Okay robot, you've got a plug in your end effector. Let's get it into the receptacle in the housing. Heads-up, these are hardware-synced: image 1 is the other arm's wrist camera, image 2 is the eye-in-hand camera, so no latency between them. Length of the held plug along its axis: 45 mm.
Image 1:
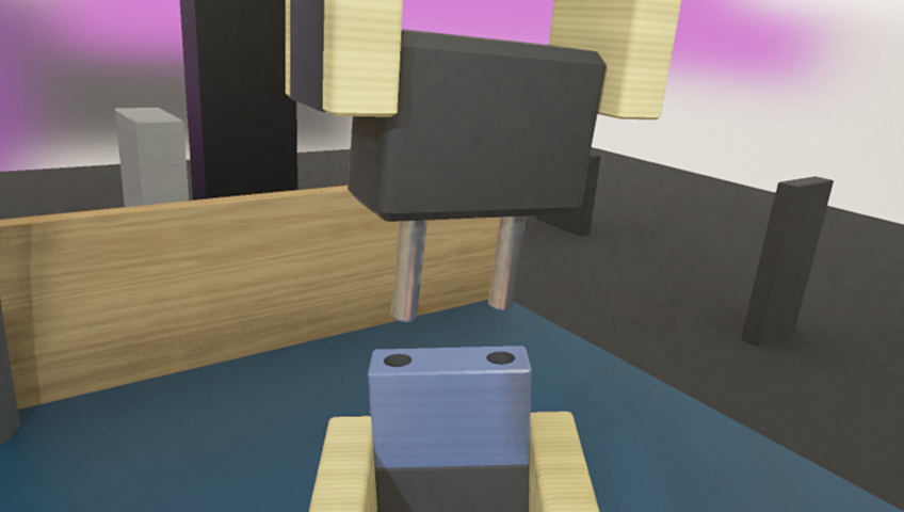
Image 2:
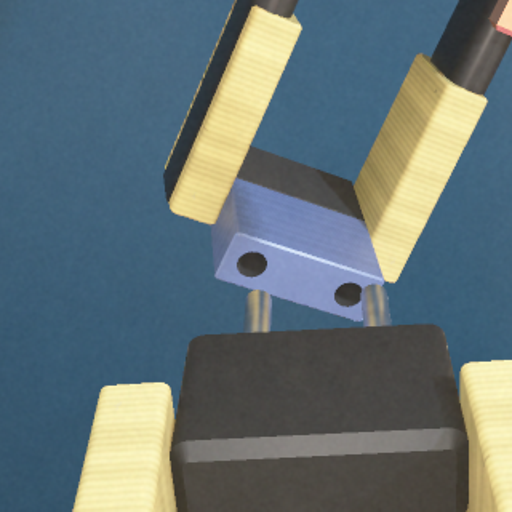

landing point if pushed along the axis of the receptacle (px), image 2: [307, 257]
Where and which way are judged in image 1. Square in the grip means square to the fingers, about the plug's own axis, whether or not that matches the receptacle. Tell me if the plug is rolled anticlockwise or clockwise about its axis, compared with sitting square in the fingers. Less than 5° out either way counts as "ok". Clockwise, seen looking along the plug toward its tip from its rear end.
ok
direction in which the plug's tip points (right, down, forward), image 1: [-0.11, 0.93, 0.34]
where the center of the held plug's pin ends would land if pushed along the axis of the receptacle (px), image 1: [454, 370]
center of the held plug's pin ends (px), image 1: [453, 311]
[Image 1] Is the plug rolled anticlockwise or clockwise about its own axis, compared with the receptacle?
anticlockwise
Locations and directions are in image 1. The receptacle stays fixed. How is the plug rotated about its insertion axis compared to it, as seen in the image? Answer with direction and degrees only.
counterclockwise 27.9 degrees
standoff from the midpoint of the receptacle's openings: 11.4 mm
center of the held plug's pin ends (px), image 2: [316, 296]
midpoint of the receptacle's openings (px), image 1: [449, 359]
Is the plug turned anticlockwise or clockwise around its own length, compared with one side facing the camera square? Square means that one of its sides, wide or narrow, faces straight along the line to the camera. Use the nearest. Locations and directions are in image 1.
anticlockwise
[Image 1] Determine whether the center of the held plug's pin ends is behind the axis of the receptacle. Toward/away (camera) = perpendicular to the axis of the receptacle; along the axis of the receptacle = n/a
no
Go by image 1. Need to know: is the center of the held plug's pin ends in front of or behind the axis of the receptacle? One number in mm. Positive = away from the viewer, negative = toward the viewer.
-4.6
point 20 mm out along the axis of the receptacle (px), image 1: [446, 256]
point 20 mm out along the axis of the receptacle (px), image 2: [316, 352]
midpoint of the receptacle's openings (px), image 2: [301, 279]
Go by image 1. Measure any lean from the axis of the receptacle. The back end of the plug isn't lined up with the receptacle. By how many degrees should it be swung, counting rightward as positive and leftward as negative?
-7.8°
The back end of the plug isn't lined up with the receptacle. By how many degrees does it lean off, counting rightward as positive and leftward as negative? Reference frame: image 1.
+7.8°
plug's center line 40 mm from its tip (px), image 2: [320, 464]
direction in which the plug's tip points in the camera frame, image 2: [-0.01, -0.41, 0.91]
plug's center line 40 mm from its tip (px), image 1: [483, 73]
